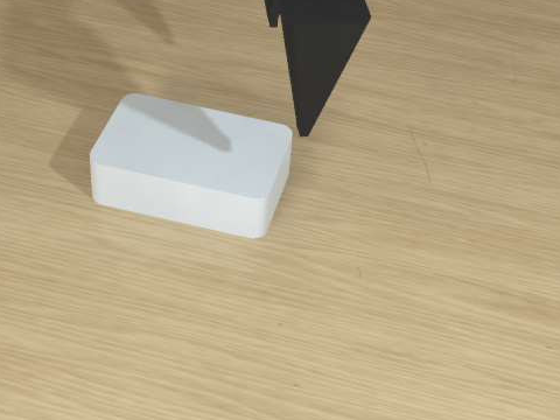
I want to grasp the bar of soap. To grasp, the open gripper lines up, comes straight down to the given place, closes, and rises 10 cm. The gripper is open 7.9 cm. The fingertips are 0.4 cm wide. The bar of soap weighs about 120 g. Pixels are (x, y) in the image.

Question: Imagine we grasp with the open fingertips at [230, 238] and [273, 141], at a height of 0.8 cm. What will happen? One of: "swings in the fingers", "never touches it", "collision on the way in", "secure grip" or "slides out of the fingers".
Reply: secure grip
